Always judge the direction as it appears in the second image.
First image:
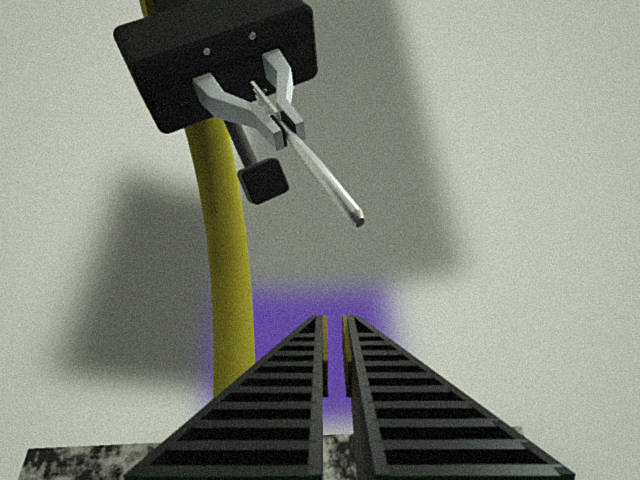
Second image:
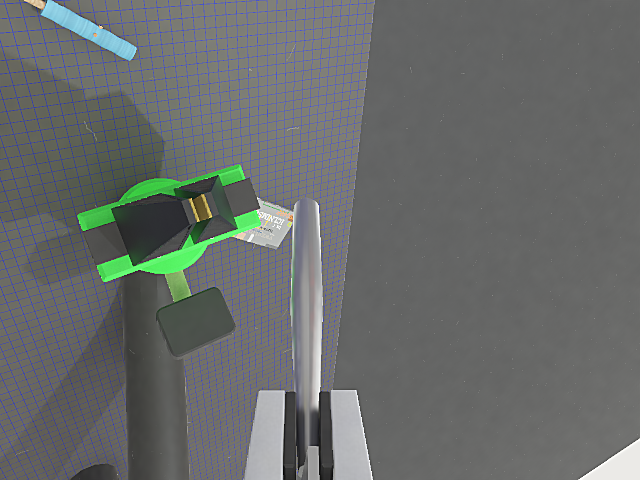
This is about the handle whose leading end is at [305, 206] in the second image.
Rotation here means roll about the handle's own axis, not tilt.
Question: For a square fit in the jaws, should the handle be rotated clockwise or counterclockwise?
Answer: counterclockwise

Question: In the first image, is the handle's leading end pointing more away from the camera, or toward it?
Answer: toward
